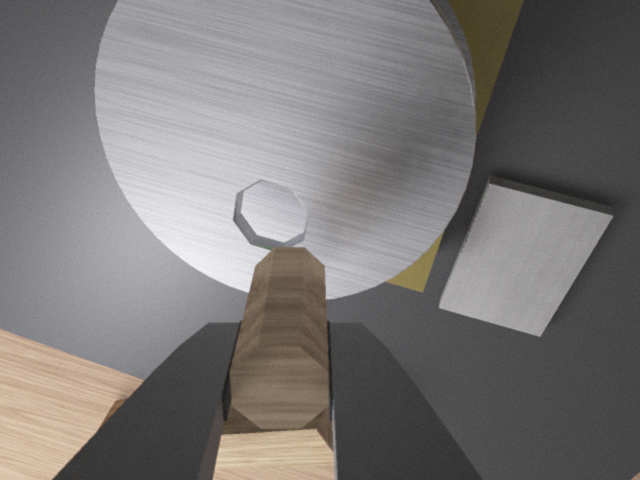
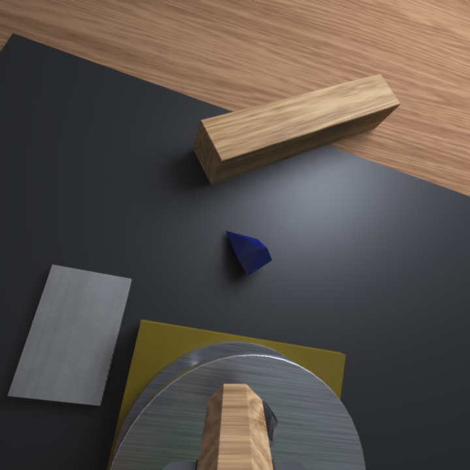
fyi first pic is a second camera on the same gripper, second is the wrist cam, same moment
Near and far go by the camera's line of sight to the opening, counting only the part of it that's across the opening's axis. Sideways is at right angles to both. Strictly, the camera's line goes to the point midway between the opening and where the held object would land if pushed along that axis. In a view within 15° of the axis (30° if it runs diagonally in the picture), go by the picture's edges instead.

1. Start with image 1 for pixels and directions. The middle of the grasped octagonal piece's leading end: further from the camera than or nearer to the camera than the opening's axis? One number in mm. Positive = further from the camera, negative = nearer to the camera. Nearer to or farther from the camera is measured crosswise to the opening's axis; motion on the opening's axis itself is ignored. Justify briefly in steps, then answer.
Image 1: tip at [290, 279], opening at [270, 217]
Image 2: tip at [235, 410], opening at [250, 429]
Let g be the gap along the axis, d the offset away from image 1's camera, and s the offset to the right in image 1
s ≈ 15.4 mm
In image 1 it looks 12.8 mm out along the axis: 0.52 g + 0.85 d - 0.06 s = 12.8
In image 2 it looks -8.7 mm out along the axis: 0.46 g - 0.46 d - 0.76 s = -8.7
Solving: g = 14.1 mm, d = 7.5 mm
Final answer: +7.5
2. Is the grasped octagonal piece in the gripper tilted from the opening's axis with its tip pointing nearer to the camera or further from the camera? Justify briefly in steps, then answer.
Tip at [290, 279]
50 mm back along its center line: [281, 368]
If it were straight, that would be at [237, 386]
The difference has a component of 32.7 px nearer to the camera
At about 3.03 px/mm, that's 32.7 / 3.03 = 10.8 mm
Its back end leans asin(10.8 / 50) = 12° that way, so its tip points further from the camera
Final answer: Further
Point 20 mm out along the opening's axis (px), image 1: [251, 246]
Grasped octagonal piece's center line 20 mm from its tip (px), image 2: [235, 441]
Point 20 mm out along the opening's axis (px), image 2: [263, 451]
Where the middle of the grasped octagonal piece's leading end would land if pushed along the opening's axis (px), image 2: [228, 398]
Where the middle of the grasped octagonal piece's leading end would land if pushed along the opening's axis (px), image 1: [301, 257]
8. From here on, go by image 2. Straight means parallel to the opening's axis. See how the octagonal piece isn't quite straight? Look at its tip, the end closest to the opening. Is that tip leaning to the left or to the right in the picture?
Right
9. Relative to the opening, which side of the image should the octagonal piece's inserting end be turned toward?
Left
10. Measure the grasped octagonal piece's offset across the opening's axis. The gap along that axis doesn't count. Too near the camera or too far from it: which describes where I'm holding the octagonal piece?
Too near the camera.
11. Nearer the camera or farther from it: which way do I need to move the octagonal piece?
Farther from it.
